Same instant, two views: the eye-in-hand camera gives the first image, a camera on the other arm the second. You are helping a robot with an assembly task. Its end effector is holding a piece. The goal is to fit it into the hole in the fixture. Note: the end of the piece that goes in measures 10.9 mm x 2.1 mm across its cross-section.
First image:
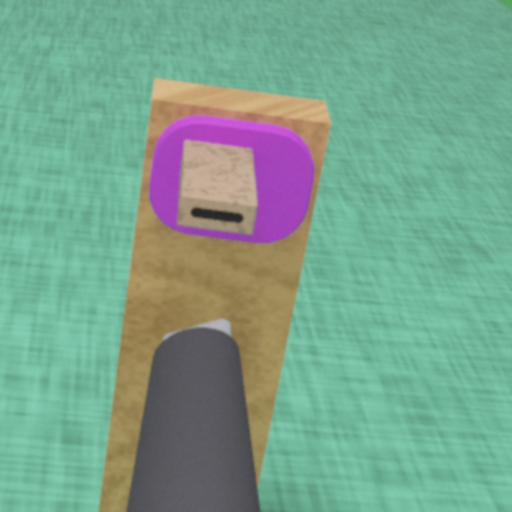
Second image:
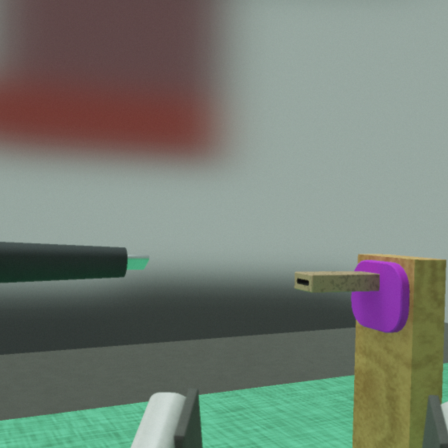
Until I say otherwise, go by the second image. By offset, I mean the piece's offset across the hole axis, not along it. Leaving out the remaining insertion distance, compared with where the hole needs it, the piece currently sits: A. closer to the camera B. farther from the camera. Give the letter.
B
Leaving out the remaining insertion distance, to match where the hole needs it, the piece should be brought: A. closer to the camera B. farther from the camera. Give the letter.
A
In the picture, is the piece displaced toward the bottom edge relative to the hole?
No
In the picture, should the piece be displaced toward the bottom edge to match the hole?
Yes
